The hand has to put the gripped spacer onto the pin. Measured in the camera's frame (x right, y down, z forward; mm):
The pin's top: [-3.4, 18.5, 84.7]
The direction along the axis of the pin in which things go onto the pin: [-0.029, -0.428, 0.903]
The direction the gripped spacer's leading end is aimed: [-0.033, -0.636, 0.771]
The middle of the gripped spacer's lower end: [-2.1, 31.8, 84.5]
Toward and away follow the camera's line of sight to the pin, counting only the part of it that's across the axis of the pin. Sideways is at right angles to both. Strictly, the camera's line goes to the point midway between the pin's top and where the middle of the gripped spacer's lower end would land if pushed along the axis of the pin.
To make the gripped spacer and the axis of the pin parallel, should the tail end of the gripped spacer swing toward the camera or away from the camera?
Toward
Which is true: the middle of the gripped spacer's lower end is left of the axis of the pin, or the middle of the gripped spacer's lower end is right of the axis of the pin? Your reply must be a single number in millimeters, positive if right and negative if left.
+1.2
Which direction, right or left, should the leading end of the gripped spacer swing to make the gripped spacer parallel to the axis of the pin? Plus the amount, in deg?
0.5° right
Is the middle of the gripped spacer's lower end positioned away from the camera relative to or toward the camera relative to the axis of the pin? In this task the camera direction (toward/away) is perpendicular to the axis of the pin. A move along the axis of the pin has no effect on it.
Away
